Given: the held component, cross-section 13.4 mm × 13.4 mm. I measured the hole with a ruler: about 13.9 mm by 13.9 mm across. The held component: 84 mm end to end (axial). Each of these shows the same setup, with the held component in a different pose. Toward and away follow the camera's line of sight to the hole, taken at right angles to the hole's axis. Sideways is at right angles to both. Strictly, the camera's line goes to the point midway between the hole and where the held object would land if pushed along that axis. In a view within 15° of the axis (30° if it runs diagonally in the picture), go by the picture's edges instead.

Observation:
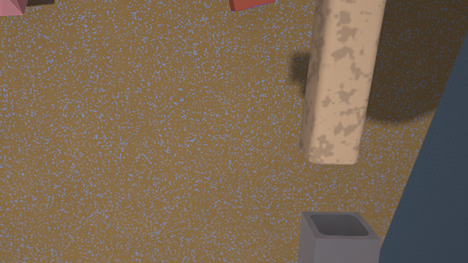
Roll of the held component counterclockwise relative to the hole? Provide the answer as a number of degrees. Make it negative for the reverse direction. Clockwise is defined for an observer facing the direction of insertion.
2.8

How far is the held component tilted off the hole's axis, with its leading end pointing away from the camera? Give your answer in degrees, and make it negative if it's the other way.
5.1

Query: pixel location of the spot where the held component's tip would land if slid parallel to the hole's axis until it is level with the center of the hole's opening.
(320, 224)

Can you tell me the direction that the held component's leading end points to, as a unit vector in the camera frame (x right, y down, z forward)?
[-0.02, 0.93, 0.36]

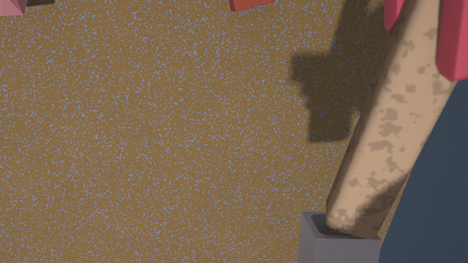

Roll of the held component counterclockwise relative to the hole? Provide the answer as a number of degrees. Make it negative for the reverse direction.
-13.1

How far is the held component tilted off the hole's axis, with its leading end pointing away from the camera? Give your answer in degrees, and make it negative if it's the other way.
16.4

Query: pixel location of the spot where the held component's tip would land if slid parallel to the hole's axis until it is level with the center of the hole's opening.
(348, 230)

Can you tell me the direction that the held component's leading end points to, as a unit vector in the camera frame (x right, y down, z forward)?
[-0.10, 0.81, 0.57]

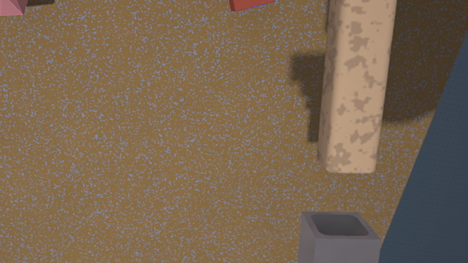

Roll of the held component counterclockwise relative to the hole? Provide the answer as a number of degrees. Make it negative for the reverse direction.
0.0

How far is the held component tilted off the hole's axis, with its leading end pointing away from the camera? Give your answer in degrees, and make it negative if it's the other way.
0.0

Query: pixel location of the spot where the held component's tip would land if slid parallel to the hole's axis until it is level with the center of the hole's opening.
(338, 224)

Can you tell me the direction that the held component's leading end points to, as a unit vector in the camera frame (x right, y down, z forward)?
[0.00, 0.96, 0.26]
